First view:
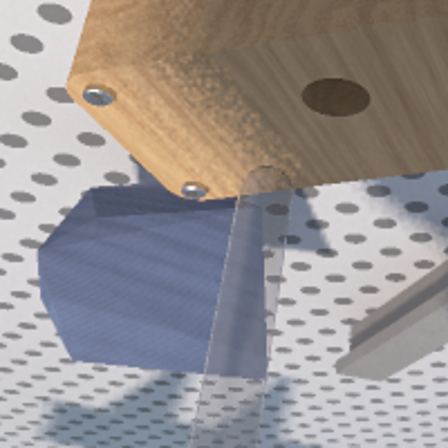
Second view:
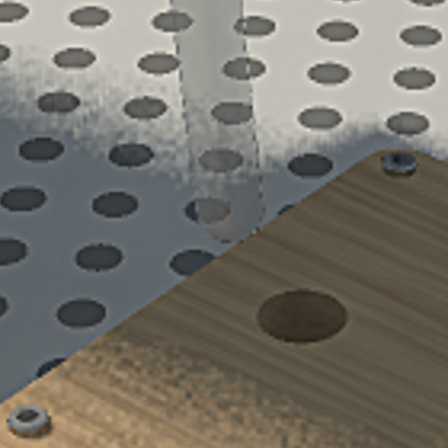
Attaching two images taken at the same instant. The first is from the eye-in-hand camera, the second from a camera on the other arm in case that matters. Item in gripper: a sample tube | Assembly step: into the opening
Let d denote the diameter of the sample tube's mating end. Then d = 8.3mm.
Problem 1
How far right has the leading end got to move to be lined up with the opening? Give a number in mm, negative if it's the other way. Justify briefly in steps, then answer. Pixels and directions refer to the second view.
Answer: Leading end at (233, 239), opening at (302, 316)
Gap along the axis ≈ 14.9 mm
Pushed straight in, it lands at (236, 337)
Its miss has a component of 66.3 px left
Scale that way ≈ 7.9 px/mm
Offset = 66.3 / 7.9 = 8.4 mm
Final answer: +8.4

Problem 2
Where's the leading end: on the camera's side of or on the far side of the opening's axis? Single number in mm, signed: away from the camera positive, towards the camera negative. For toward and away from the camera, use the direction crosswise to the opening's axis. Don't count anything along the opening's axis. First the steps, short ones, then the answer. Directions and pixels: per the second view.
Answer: The second view: leading end at (233, 239), opening at (302, 316)
The first view: leading end at (269, 171), opening at (336, 97)
Let g be the gap along the axis, d the offset away from the second view's camera, and s the offset to the right in the second view
s ≈ -8.4 mm
In the second view it looks 9.5 mm out along the axis: 0.81 g + 0.59 d + 0.01 s = 9.5
In the first view it looks 12.4 mm out along the axis: 0.83 g - 0.49 d + 0.25 s = 12.4
Solving: g = 14.9 mm, d = -4.3 mm
Final answer: -4.3

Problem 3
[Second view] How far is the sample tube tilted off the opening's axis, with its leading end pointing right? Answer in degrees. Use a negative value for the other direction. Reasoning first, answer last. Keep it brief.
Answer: Leading end at (233, 239)
30 mm back along its center line: (207, 12)
If it were straight, that would be at (227, 24)
The difference has a component of 20.7 px left
At about 8.66 px/mm, that's 20.7 / 8.66 = 2.4 mm
Its back end leans asin(2.4 / 30) = 5° that way, so its leading end points right
Final answer: +5

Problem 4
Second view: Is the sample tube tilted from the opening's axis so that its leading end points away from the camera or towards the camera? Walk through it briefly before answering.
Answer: If it were straight, the sample tube would be seen about 56° from end-on
It's seen about 62° from end-on
Its back end leans 62 - 56 = 6° away from the camera, so its leading end points towards the camera
Final answer: towards

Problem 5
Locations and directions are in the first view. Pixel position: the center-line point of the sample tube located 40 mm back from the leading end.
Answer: (227, 421)

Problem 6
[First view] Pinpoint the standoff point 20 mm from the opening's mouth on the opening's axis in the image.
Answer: (327, 204)

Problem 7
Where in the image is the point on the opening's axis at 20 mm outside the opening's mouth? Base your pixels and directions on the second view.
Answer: (301, 185)

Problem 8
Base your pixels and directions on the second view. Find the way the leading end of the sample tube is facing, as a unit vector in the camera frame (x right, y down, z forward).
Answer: [0.06, 0.86, 0.51]

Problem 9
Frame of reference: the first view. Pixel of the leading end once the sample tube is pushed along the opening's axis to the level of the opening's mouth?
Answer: (279, 93)
